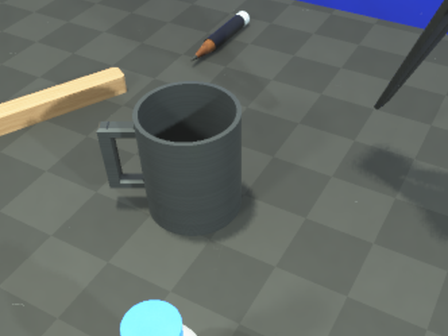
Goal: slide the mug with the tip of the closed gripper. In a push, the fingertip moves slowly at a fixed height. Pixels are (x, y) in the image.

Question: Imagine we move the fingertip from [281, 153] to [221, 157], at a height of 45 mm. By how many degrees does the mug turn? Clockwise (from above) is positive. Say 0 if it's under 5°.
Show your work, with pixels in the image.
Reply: In the image, it goes mostly left.
The center of mass is at [184, 166]. Projected to the push's height, it's at [183, 159].
The push's line passes through the center of mass.
Pushing left, through the center of mass, slides it with almost no turn.
Answer: 0
